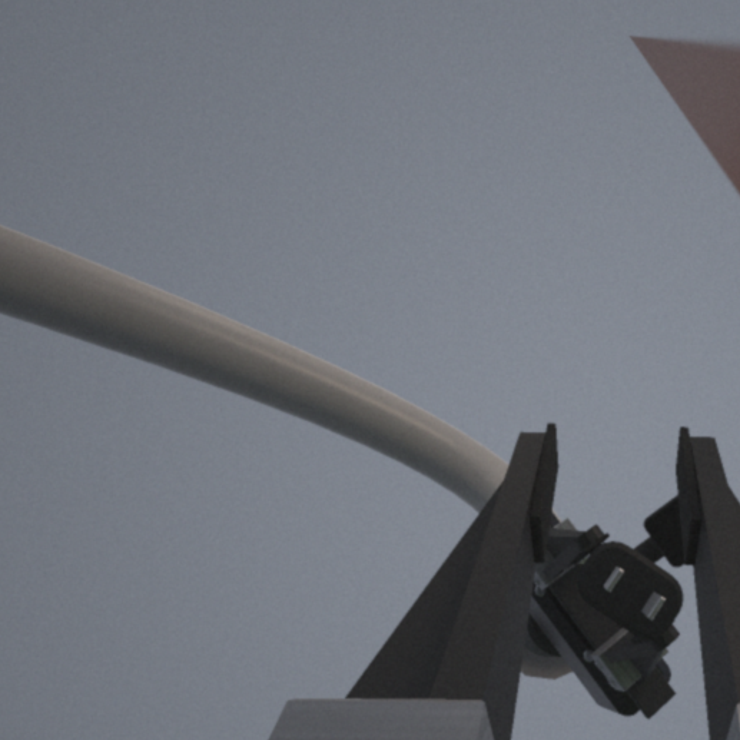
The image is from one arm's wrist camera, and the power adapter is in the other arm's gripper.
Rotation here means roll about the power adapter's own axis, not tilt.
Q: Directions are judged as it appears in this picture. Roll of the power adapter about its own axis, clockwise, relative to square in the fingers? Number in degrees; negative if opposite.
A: -19

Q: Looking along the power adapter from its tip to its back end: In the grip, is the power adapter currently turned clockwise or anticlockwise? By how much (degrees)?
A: 19° anticlockwise

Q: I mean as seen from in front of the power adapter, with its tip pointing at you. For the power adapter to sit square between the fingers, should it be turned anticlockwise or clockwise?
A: clockwise

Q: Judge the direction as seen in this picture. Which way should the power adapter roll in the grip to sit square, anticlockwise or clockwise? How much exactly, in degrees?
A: 19° clockwise
